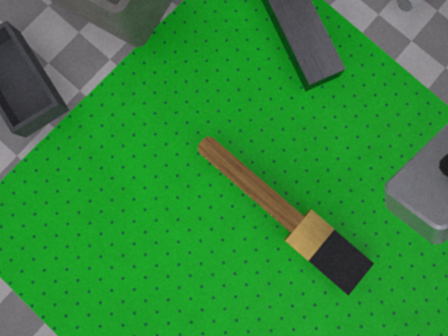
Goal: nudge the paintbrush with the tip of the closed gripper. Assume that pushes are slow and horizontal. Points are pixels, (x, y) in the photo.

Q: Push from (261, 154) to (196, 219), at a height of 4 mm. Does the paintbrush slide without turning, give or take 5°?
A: No.
